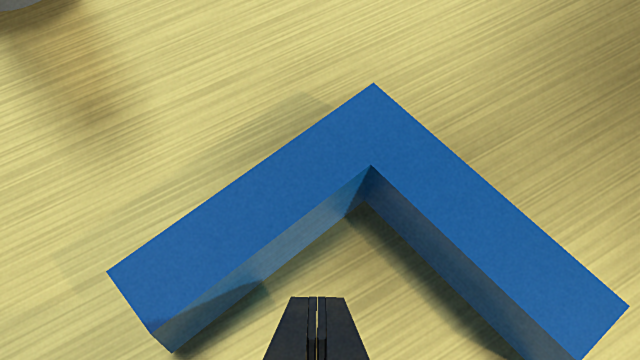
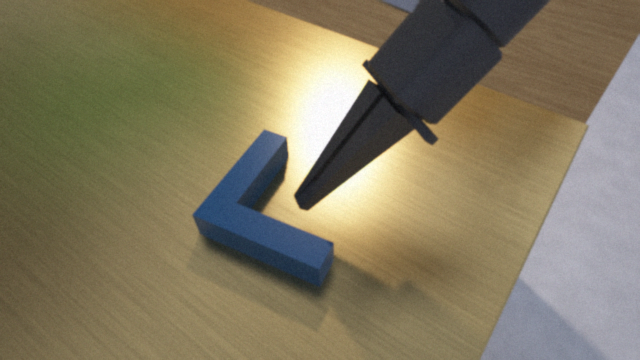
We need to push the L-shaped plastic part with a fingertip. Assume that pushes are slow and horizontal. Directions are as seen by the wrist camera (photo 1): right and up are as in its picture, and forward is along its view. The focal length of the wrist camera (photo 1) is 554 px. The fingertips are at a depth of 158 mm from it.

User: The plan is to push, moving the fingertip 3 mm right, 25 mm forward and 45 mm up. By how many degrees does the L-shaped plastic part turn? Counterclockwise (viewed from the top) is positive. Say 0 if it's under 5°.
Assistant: -21

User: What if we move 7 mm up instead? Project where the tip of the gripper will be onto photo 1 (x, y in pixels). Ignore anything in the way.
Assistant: [317, 283]

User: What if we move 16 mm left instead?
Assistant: [262, 307]

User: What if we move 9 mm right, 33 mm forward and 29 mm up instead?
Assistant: [342, 201]

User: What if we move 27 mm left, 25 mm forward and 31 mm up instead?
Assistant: [236, 198]
